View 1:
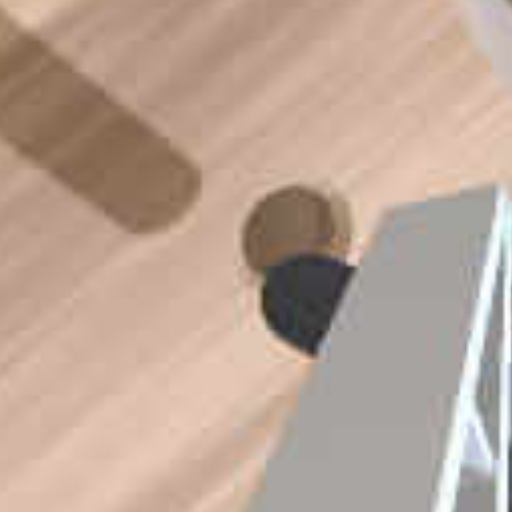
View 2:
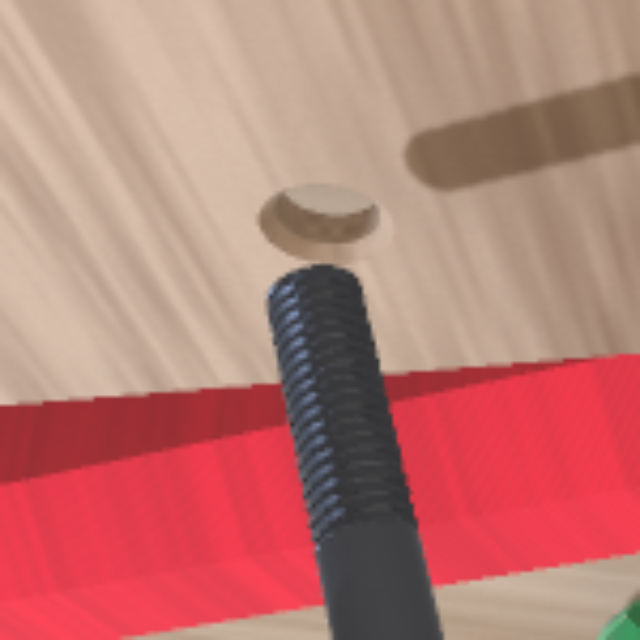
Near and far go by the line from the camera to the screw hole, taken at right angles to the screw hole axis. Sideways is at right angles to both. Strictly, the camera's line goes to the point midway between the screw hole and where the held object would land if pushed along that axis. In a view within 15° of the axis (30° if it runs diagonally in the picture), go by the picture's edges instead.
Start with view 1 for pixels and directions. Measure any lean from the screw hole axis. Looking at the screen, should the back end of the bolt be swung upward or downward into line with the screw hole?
downward
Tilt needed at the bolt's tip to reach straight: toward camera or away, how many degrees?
Toward, 15°
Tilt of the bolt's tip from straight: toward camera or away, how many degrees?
Away, 15°
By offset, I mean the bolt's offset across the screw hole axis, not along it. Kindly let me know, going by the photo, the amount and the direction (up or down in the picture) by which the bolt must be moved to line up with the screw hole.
Up, 3.3 mm
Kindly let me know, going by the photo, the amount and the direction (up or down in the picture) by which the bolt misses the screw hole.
Down, 3.3 mm
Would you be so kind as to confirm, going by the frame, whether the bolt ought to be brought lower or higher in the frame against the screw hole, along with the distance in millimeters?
Higher, 3.3 mm
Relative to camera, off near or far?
Near
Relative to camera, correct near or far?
Far
